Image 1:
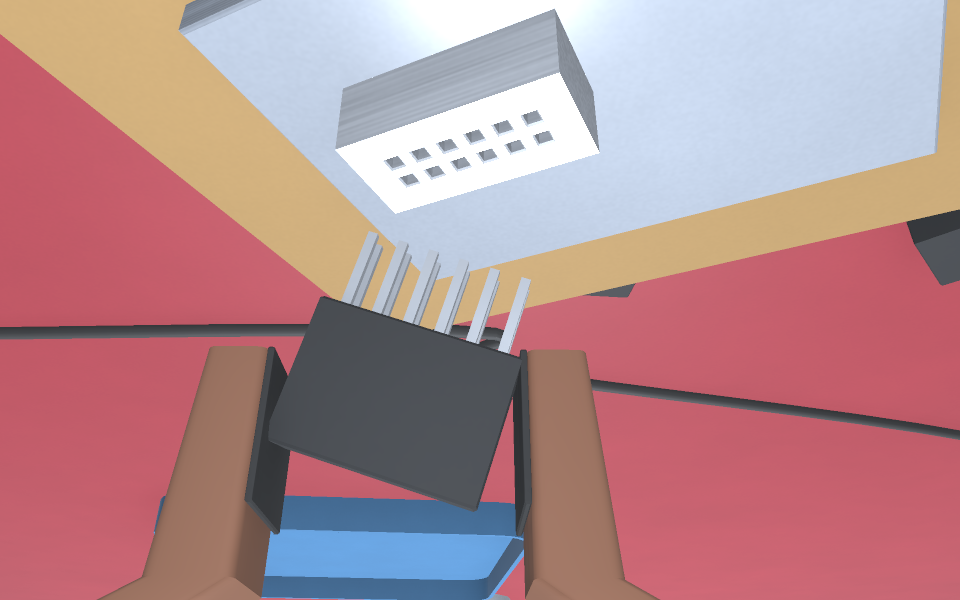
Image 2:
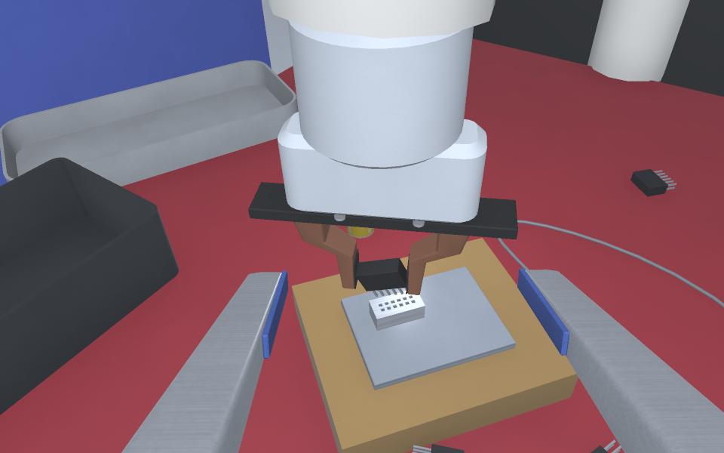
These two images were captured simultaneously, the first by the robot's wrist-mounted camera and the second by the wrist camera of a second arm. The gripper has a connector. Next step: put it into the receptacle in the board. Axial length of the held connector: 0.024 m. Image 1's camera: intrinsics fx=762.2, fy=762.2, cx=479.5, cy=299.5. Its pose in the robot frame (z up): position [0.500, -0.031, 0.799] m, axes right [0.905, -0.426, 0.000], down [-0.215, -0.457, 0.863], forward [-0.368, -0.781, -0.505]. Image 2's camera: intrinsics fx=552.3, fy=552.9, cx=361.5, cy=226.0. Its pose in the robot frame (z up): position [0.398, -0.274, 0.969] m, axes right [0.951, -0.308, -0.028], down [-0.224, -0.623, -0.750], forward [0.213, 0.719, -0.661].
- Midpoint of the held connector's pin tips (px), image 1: (450, 262)
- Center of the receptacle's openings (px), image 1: (467, 151)
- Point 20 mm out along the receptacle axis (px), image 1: (466, 300)
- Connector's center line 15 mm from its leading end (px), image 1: (404, 389)
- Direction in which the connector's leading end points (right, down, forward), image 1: [0.31, -0.91, 0.29]
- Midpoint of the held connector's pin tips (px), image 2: (393, 291)
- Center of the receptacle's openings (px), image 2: (396, 303)
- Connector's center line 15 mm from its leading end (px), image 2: (383, 276)
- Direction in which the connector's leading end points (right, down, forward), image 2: [0.36, 0.58, 0.73]
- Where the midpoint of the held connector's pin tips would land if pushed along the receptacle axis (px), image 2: (392, 307)
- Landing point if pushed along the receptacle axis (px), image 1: (452, 170)
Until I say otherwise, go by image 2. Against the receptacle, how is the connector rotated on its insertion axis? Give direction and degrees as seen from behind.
Clockwise 26.6°
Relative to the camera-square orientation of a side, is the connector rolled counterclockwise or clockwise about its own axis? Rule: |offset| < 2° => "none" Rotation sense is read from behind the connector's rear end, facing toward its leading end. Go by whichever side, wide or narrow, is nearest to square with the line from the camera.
Clockwise
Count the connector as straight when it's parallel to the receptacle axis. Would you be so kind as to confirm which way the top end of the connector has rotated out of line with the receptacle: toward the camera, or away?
Toward
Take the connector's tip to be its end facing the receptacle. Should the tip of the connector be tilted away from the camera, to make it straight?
No
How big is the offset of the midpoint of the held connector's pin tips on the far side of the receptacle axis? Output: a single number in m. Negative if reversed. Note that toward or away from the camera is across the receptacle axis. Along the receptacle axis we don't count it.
-0.003
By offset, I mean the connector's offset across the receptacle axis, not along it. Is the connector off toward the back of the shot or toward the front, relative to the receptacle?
Toward the front
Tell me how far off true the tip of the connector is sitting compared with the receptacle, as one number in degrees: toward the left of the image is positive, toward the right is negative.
-18.8°
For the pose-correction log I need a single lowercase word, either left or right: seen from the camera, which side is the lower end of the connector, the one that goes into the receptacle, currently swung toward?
right
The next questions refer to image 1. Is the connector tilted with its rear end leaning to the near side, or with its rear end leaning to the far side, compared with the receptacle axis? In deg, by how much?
13.4° to the far side
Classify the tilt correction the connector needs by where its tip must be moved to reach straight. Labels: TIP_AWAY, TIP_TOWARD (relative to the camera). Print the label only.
TIP_AWAY
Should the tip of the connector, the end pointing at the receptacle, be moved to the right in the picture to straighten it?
No
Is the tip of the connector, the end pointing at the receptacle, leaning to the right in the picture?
Yes
